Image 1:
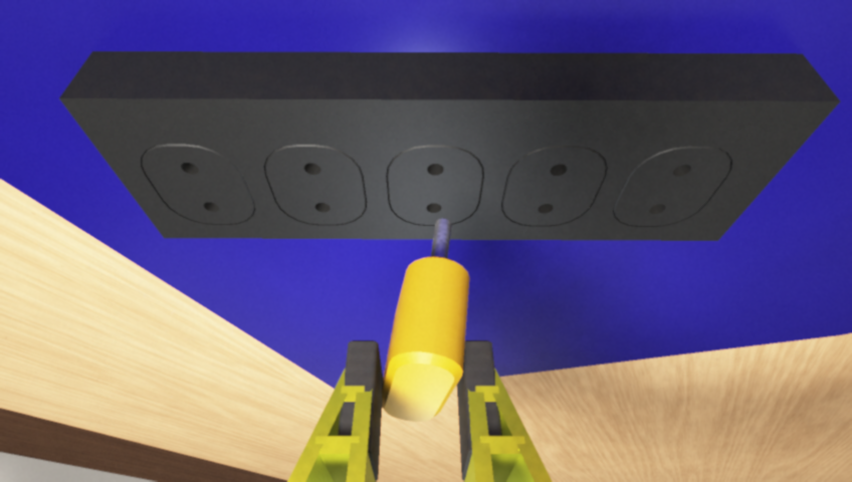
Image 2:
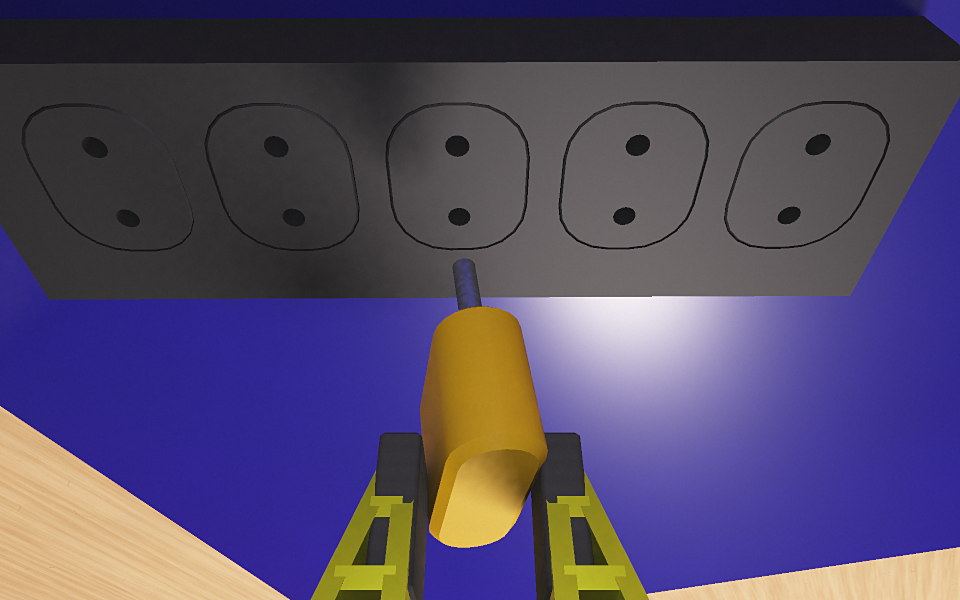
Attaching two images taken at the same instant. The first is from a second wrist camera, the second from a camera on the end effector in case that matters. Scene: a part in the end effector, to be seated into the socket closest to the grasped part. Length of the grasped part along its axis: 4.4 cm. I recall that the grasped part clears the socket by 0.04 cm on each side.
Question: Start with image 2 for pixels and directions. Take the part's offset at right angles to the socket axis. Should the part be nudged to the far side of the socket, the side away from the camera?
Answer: No
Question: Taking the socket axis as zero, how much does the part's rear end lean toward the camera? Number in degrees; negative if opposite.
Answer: -4
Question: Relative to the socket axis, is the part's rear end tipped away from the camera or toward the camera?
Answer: away
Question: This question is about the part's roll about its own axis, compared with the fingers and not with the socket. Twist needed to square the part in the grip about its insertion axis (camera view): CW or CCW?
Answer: CCW
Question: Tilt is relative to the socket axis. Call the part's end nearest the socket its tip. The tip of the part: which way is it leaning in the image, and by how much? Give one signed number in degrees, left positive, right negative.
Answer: 7°
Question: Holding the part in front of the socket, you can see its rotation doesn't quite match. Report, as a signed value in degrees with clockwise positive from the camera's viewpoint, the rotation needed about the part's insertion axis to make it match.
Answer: -9 degrees
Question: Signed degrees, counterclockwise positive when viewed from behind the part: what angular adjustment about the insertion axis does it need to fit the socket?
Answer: +9
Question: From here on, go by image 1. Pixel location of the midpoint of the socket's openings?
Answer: [434, 189]
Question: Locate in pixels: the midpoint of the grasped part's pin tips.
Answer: [436, 244]
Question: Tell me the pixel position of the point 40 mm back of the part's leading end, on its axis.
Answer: [418, 377]
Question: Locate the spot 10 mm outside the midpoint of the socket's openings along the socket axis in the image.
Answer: [435, 213]
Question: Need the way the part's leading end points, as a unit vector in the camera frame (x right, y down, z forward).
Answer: [0.13, -0.77, 0.63]
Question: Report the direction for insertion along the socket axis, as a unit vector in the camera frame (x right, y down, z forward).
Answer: [0.01, -0.81, 0.58]
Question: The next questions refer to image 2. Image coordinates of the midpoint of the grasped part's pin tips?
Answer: [456, 297]
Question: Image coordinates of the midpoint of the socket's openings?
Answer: [458, 183]
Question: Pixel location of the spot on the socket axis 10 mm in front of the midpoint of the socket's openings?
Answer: [457, 209]
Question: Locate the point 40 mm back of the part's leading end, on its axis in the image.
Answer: [481, 478]
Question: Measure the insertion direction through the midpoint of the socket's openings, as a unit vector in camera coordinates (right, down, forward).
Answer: [-0.01, -0.70, 0.71]
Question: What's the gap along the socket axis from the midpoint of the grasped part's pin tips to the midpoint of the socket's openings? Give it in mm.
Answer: 28.4 mm
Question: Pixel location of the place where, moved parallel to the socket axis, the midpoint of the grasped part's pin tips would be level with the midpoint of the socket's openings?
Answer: [458, 213]
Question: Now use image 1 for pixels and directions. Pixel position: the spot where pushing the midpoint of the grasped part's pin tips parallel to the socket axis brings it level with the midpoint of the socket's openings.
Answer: [435, 171]
